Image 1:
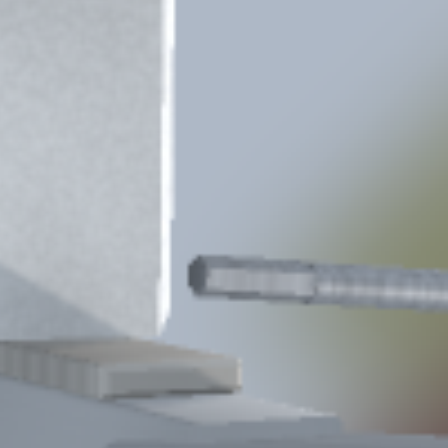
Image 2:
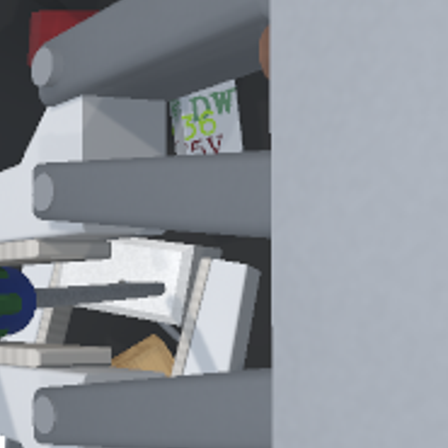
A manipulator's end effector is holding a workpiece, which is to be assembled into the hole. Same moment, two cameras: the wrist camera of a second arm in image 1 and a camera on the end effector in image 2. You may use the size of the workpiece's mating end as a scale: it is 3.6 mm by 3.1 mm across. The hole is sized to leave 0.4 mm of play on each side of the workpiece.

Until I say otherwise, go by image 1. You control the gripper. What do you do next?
Swing the workpiece's tail end 4° up in the image, pivoting on its tip. Move the workpiece 10.4 mm up in the image and 2.5 mm towards the camera. Then guide it straight in.
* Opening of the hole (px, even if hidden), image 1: [144, 150]
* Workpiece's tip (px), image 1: [195, 275]
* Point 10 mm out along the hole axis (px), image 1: [254, 150]
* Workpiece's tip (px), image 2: [158, 288]
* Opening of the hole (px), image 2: [123, 288]
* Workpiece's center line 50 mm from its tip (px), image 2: [81, 294]
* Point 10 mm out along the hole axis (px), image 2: [106, 287]
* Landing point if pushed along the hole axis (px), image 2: [167, 288]
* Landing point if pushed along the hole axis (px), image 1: [133, 276]
